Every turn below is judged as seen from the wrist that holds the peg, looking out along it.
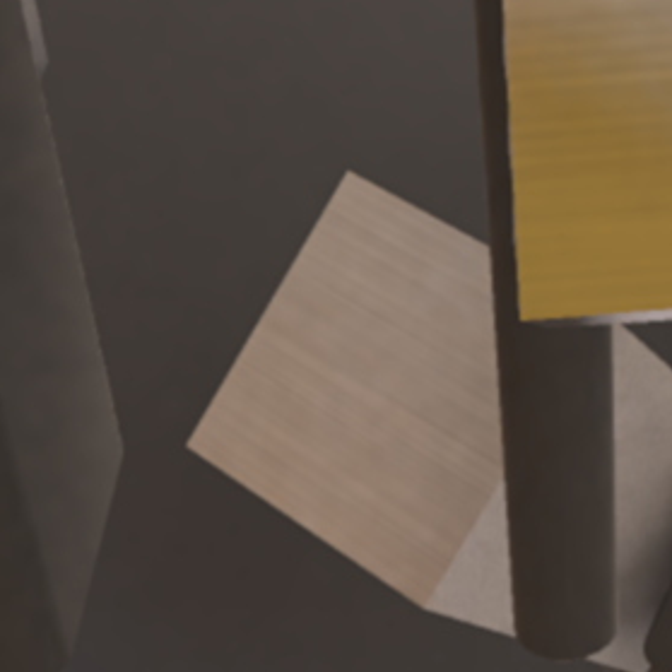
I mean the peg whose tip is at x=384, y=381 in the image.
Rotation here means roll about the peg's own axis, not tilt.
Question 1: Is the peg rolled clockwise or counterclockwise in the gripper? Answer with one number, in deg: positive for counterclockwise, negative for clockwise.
7

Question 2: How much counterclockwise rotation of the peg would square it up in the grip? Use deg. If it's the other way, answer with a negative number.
-7
